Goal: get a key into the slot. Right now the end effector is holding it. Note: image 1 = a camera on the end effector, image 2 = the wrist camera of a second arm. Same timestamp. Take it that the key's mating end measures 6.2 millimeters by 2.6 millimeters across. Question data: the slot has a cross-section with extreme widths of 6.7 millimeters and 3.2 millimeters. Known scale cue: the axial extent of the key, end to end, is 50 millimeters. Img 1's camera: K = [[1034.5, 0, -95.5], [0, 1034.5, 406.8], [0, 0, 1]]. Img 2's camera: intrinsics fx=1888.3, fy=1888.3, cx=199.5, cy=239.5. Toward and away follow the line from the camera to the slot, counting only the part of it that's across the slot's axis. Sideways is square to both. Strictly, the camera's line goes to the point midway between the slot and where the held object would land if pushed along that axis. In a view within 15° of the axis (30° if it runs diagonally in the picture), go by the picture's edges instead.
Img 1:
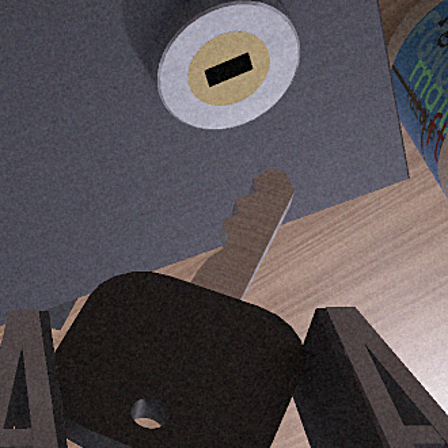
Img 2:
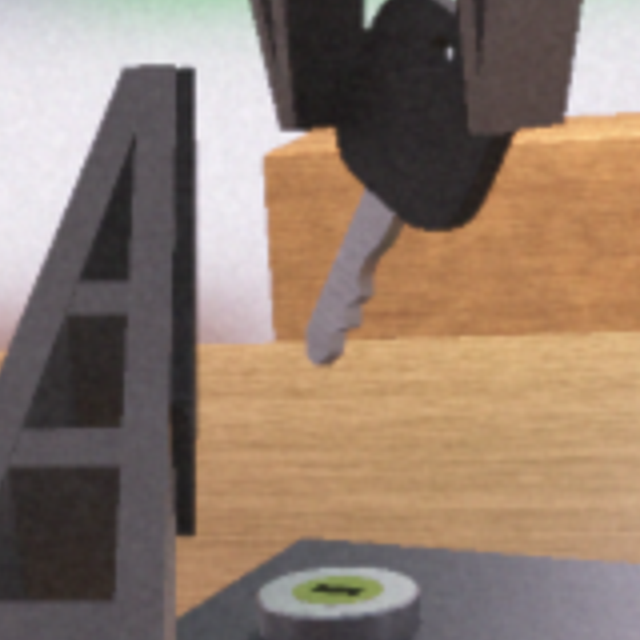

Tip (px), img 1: [275, 177]
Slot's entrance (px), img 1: [228, 69]
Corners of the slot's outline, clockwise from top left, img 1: [203, 70], [248, 51], [253, 69], [209, 87]
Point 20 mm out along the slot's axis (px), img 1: [259, 141]
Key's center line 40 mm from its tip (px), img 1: [162, 393]
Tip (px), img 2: [318, 362]
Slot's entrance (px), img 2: [337, 590]
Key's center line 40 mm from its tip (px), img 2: [436, 87]
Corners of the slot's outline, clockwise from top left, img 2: [309, 591], [319, 584], [366, 588], [356, 596]
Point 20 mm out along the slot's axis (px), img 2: [328, 440]
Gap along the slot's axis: 30.6 mm
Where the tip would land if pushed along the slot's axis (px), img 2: [333, 593]
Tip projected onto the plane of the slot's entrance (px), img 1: [226, 61]
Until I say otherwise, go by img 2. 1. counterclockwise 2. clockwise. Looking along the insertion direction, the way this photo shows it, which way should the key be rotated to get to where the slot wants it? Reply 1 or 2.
1
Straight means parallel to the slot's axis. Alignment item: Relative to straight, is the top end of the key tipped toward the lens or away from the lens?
The top end is tipped 20° toward the lens.
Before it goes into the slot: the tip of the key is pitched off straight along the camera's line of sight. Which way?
Away from the lens
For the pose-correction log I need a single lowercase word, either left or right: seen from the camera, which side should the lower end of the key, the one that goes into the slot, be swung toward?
right
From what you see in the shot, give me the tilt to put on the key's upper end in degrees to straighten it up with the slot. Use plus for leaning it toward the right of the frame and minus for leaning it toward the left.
-23°
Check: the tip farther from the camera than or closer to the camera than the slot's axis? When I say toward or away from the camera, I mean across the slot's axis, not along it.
Closer
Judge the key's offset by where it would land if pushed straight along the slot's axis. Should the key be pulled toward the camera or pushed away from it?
pushed
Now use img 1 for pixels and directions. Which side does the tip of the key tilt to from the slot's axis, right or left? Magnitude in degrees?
Right, 29°
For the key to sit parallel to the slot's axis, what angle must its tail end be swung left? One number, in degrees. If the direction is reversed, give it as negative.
-29
